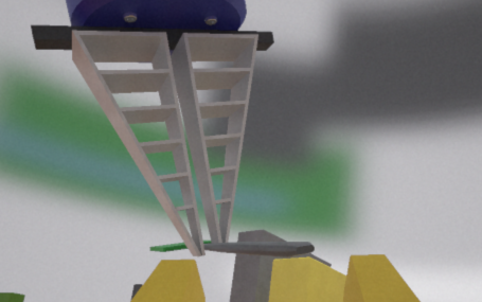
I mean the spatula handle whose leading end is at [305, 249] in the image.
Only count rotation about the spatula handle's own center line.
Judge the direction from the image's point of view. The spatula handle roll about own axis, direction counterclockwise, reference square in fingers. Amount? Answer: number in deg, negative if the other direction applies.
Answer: -4
